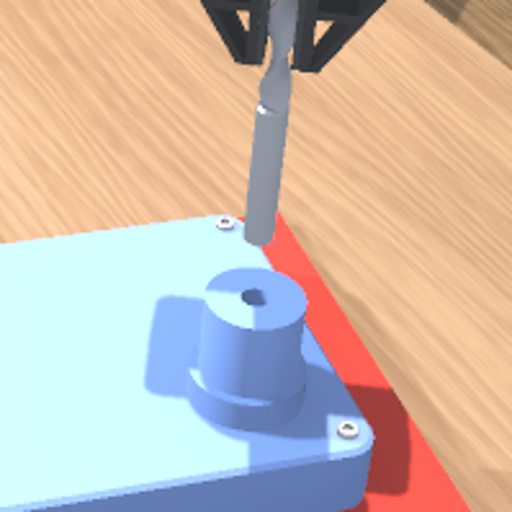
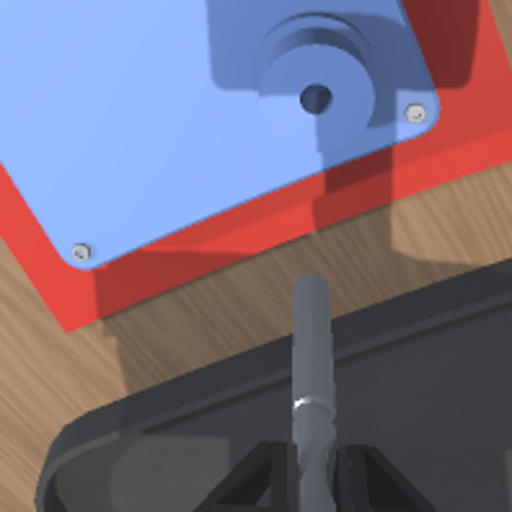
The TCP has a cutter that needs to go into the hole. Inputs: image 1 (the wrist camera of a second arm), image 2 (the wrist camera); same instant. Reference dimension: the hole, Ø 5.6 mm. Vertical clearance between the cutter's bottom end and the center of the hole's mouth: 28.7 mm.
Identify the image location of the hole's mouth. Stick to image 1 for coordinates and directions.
(255, 297)
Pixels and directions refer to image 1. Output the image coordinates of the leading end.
(258, 238)
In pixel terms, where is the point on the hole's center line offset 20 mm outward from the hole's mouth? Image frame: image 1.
(265, 211)
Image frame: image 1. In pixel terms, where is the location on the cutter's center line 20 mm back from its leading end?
(268, 146)
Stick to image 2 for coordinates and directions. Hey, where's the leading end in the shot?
(311, 286)
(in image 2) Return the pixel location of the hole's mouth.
(316, 99)
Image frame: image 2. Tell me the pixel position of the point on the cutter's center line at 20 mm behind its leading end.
(313, 370)
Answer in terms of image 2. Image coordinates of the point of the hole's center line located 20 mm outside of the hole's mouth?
(319, 134)
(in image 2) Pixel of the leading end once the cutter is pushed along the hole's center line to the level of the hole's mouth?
(308, 211)
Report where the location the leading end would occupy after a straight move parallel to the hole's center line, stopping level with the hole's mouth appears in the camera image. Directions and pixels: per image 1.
(243, 367)
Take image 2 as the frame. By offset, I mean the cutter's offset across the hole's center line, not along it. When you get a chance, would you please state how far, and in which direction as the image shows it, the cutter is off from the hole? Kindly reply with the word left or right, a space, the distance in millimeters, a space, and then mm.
left 2.3 mm
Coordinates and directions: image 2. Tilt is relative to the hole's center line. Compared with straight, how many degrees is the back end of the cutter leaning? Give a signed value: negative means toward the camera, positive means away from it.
+5°
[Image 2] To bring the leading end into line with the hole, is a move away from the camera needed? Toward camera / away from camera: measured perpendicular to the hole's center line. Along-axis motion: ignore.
No
